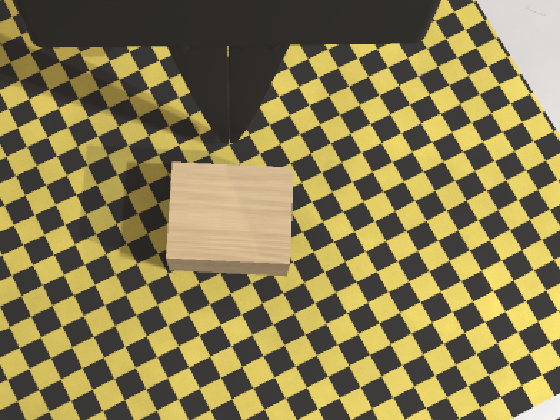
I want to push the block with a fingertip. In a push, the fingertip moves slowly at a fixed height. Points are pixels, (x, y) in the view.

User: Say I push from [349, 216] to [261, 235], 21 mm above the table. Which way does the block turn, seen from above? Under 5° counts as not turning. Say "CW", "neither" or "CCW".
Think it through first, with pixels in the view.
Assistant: In the view, it goes mostly left.
The center of mass is at [230, 220].
The push's line passes below the center of mass.
Pushing left, below the center of mass, turns it clockwise.
Answer: CW
